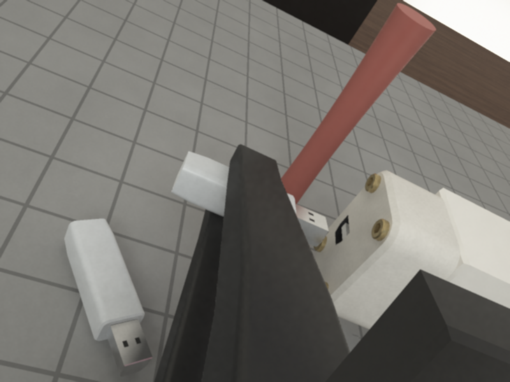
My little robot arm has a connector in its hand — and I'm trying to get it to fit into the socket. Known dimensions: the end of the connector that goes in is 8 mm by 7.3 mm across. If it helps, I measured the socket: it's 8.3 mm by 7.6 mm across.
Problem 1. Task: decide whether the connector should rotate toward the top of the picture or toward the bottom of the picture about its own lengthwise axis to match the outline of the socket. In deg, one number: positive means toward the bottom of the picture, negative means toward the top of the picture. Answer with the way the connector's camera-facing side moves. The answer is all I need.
+11
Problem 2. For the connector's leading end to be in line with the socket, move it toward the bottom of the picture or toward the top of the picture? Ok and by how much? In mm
up, 3 mm
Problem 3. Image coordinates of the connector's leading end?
(321, 233)
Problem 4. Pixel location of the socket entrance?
(341, 231)
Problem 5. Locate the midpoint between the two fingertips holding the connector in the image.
(240, 185)
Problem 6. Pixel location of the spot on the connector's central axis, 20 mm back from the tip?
(263, 207)
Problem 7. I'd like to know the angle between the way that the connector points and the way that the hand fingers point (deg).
90°
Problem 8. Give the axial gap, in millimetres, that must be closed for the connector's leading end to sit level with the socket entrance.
5 mm
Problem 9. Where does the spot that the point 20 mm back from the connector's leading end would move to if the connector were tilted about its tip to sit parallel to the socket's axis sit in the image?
(264, 207)
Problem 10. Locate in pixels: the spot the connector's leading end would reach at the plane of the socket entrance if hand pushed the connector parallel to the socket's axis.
(336, 239)
